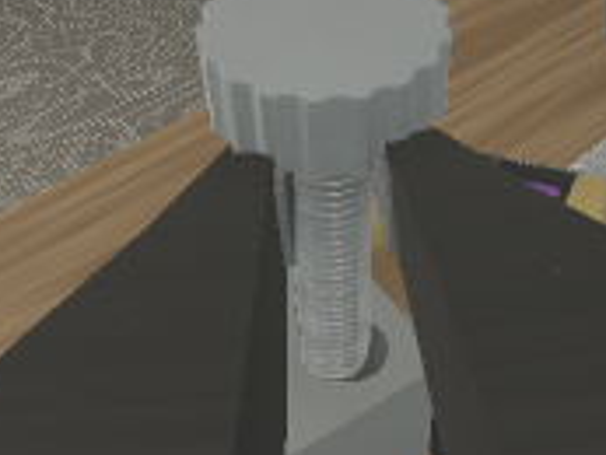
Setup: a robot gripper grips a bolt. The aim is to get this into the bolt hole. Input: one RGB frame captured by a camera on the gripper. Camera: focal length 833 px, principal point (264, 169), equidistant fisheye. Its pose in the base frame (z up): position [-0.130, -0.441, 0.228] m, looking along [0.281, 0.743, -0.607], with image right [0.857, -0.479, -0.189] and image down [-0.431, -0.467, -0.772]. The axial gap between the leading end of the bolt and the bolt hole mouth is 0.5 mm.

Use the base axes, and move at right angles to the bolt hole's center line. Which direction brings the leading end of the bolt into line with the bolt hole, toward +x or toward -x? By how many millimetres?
+x, 4 mm
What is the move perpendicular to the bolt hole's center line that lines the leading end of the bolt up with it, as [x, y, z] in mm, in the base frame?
[3.8, -1.2, -0.2]
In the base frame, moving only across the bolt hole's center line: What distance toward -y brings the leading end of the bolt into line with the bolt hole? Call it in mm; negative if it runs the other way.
1
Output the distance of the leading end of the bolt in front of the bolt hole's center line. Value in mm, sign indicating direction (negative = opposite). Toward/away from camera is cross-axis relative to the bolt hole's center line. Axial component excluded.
1
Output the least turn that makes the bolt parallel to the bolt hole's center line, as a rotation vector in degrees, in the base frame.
[-1, -2, 0]
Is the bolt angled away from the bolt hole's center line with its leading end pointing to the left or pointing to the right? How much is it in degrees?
left, 3 deg
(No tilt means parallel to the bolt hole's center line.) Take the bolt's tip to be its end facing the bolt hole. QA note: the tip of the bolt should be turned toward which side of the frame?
Right
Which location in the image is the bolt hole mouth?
(350, 349)
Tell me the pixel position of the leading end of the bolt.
(334, 353)
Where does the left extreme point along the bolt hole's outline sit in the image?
(313, 353)
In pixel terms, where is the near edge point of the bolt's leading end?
(336, 379)
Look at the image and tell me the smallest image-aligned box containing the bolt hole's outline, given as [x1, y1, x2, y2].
[313, 318, 388, 382]
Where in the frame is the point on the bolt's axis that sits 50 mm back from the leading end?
(330, 206)
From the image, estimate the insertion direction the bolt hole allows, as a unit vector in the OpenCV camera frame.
[0.12, 0.70, 0.70]
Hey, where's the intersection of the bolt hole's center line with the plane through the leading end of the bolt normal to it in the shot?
(350, 348)
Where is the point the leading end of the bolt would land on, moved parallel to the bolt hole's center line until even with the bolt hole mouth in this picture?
(334, 354)
